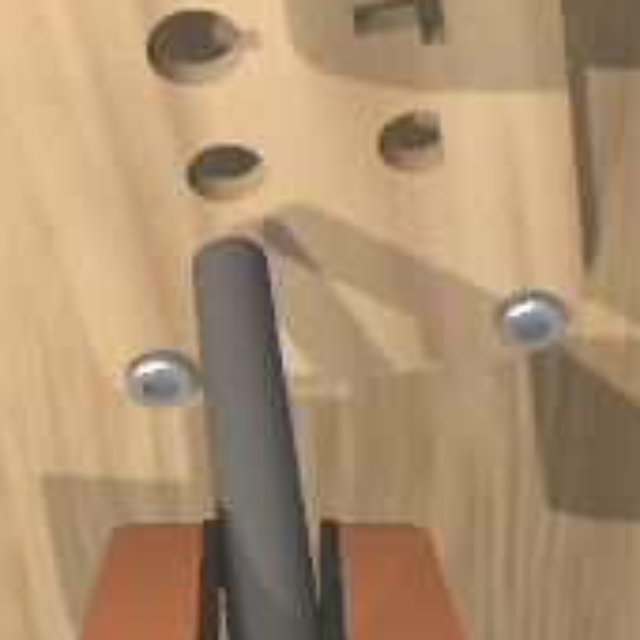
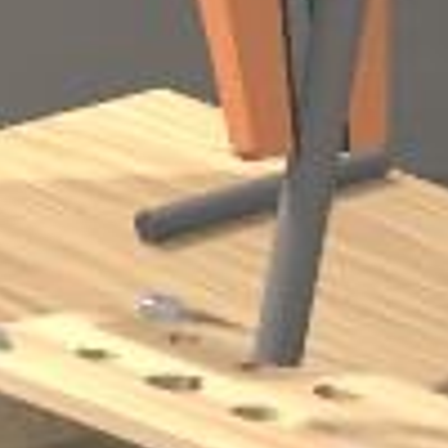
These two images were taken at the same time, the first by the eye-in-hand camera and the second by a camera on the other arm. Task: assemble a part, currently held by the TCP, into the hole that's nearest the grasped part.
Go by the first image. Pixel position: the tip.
(229, 263)
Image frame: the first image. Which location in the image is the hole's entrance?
(226, 174)
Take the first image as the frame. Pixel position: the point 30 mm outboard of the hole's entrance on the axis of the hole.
(240, 475)
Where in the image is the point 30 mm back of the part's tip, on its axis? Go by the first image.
(271, 605)
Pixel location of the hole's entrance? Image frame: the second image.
(257, 412)
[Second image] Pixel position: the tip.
(277, 359)
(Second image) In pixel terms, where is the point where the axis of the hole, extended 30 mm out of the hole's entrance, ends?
(284, 180)
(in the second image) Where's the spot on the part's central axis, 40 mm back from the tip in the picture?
(334, 41)
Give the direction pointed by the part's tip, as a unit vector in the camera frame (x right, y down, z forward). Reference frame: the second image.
[-0.20, 0.93, 0.31]
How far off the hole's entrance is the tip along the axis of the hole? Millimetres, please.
7.8 mm
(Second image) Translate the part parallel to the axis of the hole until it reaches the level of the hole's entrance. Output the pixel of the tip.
(270, 418)
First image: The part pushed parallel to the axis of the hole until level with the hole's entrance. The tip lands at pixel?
(226, 195)
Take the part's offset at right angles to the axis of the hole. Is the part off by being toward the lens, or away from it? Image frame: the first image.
Away from the lens, 2.6 mm.
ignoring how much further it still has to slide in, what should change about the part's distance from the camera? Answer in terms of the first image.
make it closer
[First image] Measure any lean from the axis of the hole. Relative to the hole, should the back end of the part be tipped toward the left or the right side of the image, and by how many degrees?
Toward the left side, 3 degrees
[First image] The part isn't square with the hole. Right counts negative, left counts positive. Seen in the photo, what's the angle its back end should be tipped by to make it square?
3°
